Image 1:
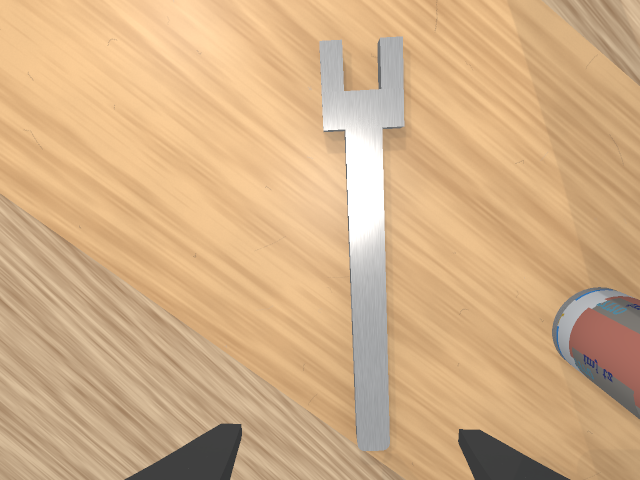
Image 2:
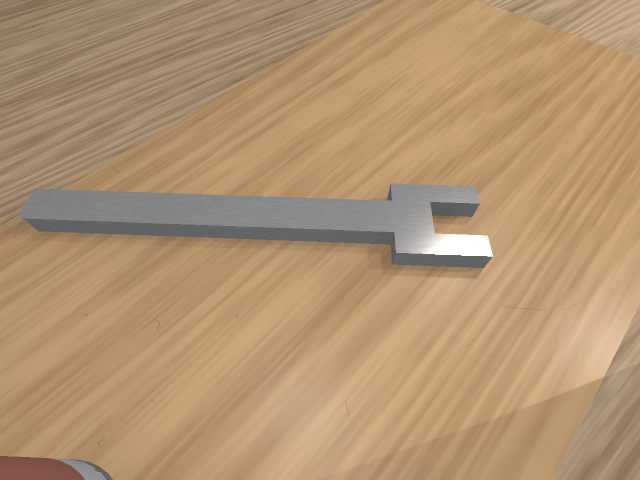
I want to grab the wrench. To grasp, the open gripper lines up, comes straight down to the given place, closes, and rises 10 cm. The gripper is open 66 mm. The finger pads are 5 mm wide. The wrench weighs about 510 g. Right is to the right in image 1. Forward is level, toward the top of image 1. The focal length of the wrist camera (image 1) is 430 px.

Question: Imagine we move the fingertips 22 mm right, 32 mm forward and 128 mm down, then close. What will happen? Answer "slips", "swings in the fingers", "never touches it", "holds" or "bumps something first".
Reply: holds
